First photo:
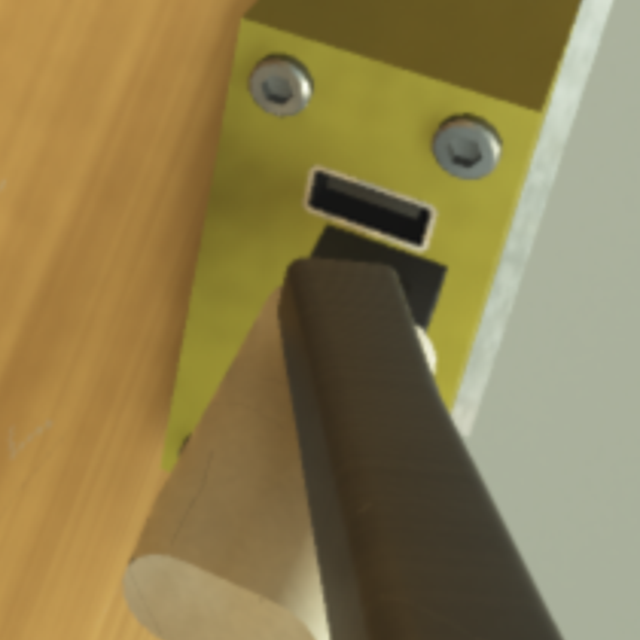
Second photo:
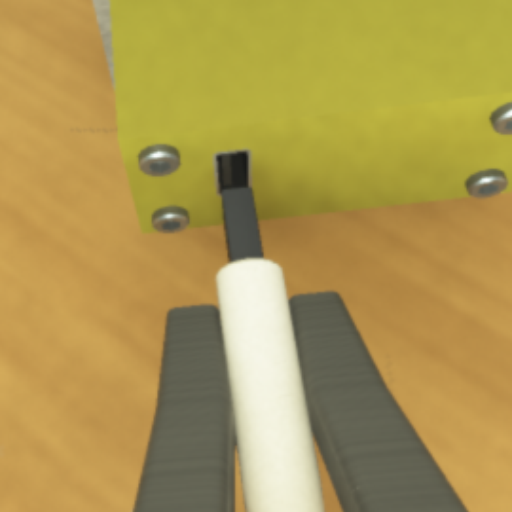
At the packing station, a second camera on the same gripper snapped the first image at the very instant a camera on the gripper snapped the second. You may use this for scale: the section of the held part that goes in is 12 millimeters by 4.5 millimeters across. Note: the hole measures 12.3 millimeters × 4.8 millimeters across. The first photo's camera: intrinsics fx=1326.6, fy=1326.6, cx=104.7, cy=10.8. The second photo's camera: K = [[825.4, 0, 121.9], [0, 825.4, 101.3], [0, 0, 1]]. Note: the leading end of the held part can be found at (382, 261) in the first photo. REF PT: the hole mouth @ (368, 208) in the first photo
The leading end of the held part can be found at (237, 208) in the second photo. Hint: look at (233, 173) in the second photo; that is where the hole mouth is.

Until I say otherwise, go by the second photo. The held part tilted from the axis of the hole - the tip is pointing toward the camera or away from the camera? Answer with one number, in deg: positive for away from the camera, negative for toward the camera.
1

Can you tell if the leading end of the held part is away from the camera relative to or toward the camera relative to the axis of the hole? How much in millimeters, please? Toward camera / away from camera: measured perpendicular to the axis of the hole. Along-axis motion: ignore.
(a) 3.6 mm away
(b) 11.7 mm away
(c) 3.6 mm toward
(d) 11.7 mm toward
c
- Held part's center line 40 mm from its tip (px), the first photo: (244, 566)
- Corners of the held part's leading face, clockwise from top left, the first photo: (326, 221), (449, 264), (438, 301), (318, 258)
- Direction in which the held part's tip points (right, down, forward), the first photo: [0.42, -0.39, 0.82]
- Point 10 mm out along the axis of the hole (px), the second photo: (241, 229)
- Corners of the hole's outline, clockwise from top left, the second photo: (216, 154), (247, 150), (248, 191), (219, 194)
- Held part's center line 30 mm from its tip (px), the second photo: (269, 413)
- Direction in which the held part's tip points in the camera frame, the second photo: [-0.05, -0.79, 0.61]
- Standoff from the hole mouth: 8.2 mm
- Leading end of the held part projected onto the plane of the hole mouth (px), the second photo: (230, 161)
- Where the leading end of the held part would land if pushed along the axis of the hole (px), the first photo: (403, 217)
